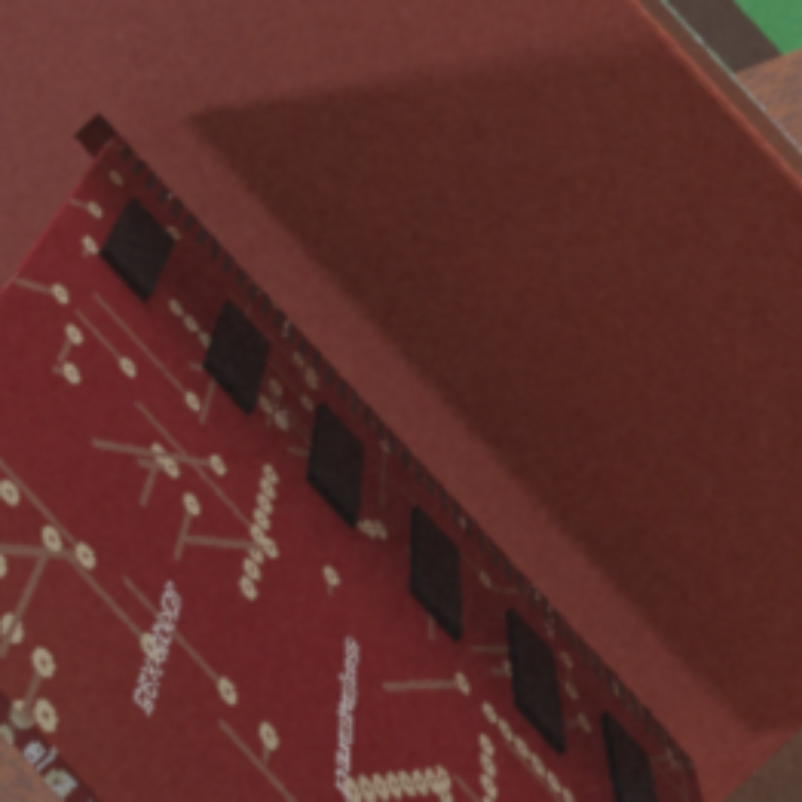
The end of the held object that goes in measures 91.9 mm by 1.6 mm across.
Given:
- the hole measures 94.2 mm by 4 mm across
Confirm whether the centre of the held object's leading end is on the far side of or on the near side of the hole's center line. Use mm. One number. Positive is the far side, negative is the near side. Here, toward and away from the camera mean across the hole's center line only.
-0.5

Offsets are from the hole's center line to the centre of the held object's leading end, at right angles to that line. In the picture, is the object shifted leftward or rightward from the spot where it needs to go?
It's shifted rightward.

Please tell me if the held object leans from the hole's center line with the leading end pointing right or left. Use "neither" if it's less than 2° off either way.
neither

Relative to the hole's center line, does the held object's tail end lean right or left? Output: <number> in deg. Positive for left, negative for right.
0.0

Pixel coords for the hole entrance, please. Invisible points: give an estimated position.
(374, 437)

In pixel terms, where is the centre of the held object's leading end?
(399, 450)

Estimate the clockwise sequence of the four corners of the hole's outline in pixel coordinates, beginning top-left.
(73, 136), (99, 112), (675, 738), (648, 762)

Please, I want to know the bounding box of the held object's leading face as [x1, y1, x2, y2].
[121, 148, 678, 753]

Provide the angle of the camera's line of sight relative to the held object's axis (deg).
30.1°

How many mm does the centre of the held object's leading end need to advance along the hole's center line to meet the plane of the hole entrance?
3.3 mm

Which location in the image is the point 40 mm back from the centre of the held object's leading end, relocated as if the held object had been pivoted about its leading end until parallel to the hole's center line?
(390, 750)

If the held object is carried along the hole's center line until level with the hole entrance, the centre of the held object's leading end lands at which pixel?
(400, 433)
